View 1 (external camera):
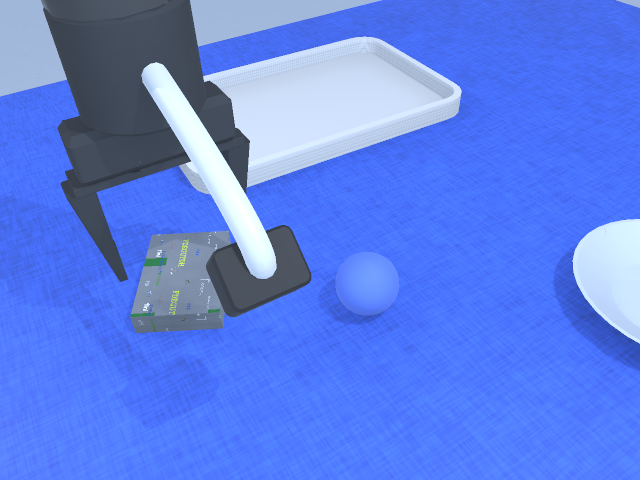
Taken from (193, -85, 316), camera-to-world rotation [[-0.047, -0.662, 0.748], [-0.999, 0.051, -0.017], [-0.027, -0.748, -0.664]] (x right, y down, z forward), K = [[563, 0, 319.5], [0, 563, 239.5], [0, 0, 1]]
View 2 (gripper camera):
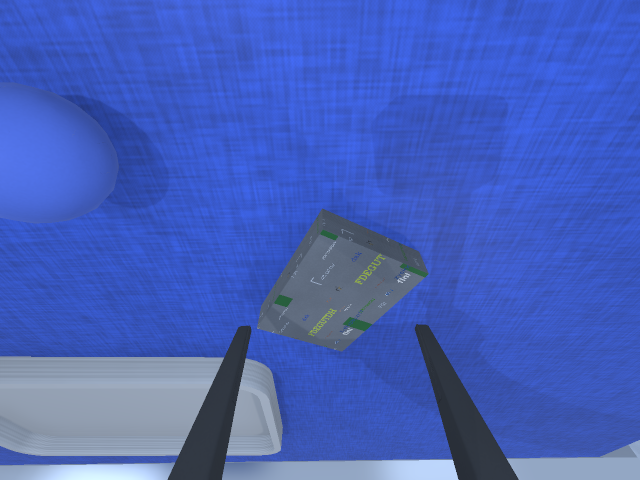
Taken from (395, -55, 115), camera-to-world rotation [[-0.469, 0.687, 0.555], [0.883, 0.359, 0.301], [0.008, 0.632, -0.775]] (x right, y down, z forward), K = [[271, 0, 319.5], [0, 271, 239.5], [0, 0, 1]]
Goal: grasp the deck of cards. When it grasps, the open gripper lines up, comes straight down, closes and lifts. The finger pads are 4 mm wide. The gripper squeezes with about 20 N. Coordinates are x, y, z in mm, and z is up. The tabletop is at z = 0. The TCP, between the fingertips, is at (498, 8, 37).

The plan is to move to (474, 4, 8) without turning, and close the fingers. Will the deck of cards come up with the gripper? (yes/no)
no
